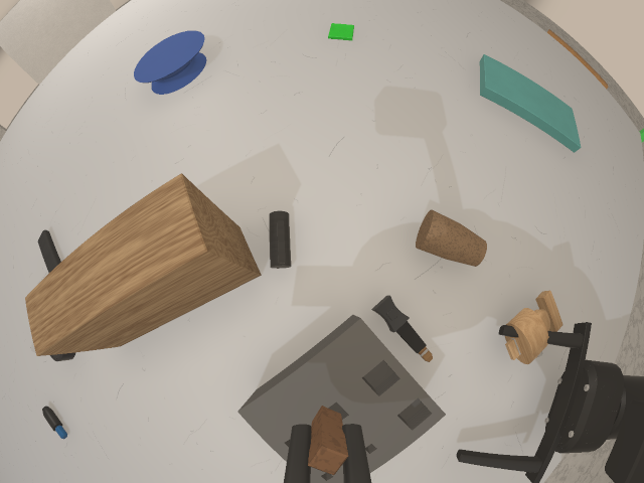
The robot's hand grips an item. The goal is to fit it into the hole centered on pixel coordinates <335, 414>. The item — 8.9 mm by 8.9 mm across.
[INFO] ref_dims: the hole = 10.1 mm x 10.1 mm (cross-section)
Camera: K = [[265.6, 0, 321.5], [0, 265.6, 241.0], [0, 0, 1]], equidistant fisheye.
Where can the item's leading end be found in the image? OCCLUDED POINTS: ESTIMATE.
(326, 417)
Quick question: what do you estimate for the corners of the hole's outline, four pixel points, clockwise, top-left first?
(321, 413), (336, 402), (349, 415), (333, 426)
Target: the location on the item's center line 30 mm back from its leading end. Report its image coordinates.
(327, 454)
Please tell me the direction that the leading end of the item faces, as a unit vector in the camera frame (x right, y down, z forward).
[0.00, 0.22, 0.97]
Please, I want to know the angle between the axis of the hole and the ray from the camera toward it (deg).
24°
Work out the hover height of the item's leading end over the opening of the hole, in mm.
25 mm
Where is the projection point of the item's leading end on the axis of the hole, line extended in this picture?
(336, 436)
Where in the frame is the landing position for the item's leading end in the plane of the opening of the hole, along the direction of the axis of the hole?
(326, 397)
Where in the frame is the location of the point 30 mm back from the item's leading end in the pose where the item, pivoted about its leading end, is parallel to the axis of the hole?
(326, 454)
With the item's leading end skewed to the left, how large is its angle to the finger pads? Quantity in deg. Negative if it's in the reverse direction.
0
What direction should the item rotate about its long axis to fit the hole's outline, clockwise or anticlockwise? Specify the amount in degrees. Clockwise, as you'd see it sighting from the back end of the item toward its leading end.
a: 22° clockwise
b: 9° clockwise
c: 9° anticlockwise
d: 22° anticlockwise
a
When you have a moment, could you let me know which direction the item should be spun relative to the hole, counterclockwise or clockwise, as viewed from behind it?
Clockwise
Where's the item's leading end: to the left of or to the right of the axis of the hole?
Left
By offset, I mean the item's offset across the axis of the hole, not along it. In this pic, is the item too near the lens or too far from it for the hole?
Too near
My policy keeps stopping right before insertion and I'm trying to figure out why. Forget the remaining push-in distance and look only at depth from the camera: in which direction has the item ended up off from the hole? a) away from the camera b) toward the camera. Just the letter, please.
b
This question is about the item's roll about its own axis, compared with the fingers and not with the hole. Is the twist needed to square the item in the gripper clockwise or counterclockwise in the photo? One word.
counterclockwise
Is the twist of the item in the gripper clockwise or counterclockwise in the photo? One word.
clockwise
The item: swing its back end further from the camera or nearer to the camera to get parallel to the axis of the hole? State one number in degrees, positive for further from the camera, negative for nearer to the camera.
0
